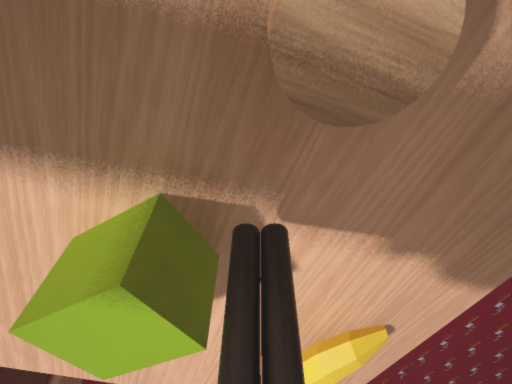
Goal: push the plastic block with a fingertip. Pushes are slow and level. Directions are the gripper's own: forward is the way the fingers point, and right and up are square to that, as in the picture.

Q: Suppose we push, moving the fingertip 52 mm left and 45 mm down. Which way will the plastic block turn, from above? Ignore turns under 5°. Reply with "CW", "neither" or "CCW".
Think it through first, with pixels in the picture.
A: The push goes from (260, 236) to (168, 294).
In the picture, it goes mostly left.
The center of mass is at (131, 287). Projected to the push's height, it's at (134, 281).
The push's line passes below the center of mass.
Pushing left, below the center of mass, turns it clockwise.
Answer: CW

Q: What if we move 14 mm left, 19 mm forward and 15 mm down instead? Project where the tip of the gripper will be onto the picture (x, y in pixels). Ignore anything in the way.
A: (235, 232)

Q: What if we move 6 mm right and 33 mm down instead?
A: (270, 280)

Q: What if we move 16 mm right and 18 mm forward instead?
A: (291, 211)

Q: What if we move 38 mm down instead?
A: (261, 287)

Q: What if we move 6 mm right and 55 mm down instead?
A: (271, 304)
